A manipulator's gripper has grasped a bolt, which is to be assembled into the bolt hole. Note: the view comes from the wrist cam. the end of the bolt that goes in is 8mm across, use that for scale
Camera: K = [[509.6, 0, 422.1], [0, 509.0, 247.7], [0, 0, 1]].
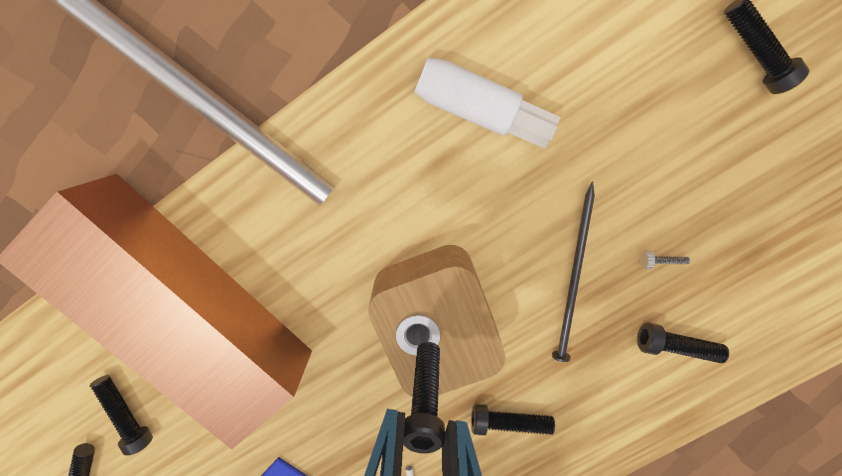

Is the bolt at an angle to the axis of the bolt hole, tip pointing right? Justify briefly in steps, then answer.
Tip at (428, 349)
30 mm back along its center line: (423, 429)
If it were straight, that would be at (430, 403)
The difference has a component of 8.1 px left
At about 3.56 px/mm, that's 8.1 / 3.56 = 2.3 mm
Its tail end leans asin(2.3 / 30) = 4° that way, so its tip points right
Answer: Yes

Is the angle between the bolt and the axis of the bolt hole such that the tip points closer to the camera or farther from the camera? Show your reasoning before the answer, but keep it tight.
If it were straight, the bolt would be seen about 29° from end-on
It's seen about 49° from end-on
Its tail end leans 49 - 29 = 20° farther from the camera, so its tip points closer to the camera
Answer: Closer

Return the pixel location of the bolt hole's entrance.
(418, 335)

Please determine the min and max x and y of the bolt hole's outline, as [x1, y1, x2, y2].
[405, 324, 430, 346]

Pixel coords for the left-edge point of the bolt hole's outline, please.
(405, 336)

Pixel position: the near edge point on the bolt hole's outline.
(417, 324)

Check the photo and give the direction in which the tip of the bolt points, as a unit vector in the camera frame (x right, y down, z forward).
[0.06, -0.61, 0.79]

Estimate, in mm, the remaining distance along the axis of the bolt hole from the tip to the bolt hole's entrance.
10.8 mm

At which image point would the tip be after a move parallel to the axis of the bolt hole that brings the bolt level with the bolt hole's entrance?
(427, 333)

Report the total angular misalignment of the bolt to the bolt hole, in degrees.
20
